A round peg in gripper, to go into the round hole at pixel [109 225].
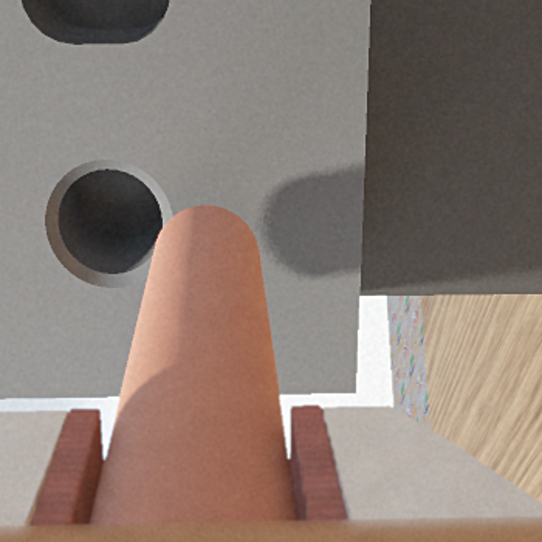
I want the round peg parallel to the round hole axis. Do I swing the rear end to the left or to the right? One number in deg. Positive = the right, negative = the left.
0
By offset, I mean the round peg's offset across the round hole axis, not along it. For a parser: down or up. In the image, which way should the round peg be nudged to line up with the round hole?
up
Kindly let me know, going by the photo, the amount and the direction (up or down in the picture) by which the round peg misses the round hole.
Down, 2.4 mm
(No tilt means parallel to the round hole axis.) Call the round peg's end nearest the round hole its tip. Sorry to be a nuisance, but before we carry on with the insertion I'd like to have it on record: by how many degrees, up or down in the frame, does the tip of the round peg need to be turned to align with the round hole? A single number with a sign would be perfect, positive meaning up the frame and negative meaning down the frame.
+3°
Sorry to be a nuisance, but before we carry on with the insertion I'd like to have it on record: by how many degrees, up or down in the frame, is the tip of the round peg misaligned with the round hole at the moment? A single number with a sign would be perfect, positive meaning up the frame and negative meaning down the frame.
-3°
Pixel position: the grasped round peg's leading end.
(206, 259)
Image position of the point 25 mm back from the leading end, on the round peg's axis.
(204, 311)
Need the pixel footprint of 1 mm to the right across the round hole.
7.9
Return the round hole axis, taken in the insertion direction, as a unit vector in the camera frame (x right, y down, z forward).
[-0.03, -0.46, 0.89]
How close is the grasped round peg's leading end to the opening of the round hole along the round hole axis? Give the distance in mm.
Unclear when looking along the axis: probably 0 to 15 mm. A look from the side would settle it.
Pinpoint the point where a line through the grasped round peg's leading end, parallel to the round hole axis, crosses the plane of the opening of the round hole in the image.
(207, 243)
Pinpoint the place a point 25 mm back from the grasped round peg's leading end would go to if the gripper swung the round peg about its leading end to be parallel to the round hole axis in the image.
(204, 321)
